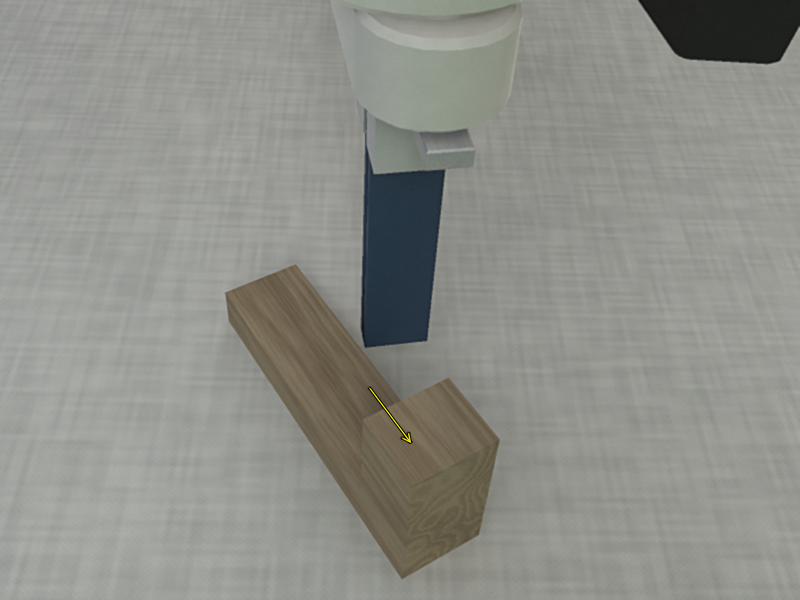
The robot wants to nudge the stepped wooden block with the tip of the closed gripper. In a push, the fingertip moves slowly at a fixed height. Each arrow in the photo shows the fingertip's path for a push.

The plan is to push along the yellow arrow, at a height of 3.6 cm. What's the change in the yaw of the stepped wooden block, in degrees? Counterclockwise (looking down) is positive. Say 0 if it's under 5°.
0
